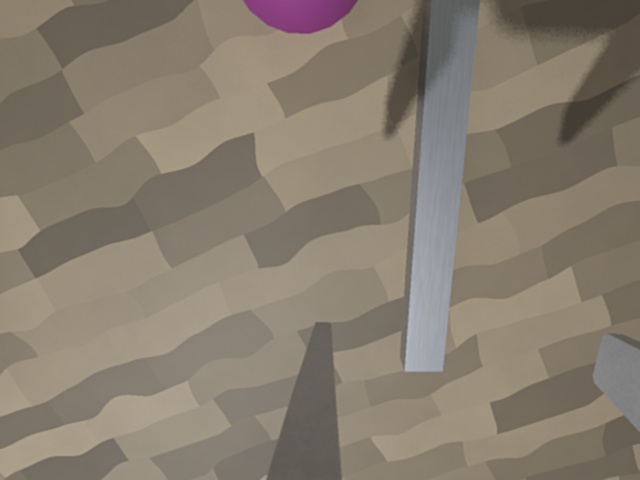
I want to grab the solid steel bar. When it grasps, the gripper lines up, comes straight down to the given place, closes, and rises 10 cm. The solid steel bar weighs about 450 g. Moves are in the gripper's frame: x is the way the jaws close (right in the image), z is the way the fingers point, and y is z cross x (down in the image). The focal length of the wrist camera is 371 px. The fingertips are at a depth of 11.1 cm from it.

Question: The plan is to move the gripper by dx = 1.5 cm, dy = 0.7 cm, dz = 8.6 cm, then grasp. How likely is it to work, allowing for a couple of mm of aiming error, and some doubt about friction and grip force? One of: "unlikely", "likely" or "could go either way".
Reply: could go either way

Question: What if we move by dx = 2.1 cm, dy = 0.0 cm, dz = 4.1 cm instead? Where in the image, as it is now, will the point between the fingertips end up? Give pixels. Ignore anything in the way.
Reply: [478, 298]

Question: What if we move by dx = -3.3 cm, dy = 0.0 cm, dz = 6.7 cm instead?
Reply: [343, 271]
